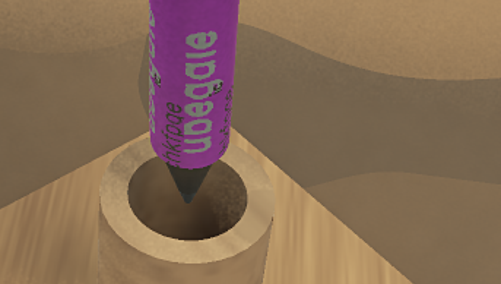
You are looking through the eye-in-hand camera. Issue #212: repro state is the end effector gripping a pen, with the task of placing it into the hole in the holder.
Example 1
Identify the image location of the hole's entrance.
[187, 194]
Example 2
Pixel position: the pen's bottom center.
[187, 200]
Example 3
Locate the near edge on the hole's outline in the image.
[183, 240]
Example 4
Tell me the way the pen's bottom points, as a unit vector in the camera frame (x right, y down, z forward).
[-0.02, 0.68, 0.73]
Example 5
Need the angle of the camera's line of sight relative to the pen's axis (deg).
35 degrees
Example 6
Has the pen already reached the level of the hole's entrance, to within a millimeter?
Yes
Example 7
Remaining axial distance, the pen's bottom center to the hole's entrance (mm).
0.2 mm
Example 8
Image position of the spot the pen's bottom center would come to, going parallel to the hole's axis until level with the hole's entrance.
[187, 201]
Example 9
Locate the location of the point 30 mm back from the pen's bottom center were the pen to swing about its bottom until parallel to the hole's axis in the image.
[202, 44]
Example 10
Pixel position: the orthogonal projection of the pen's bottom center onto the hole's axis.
[187, 193]
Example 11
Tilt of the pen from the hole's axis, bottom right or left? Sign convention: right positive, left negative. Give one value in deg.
2
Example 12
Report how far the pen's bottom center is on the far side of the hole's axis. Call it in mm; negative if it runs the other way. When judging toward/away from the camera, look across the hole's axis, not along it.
-1.4
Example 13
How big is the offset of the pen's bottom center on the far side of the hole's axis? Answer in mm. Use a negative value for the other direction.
-1.4
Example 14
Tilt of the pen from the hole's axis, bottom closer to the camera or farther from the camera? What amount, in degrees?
Farther, 7 degrees
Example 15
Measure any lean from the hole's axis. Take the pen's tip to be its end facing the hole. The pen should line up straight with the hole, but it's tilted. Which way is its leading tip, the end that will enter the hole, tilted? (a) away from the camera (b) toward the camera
a
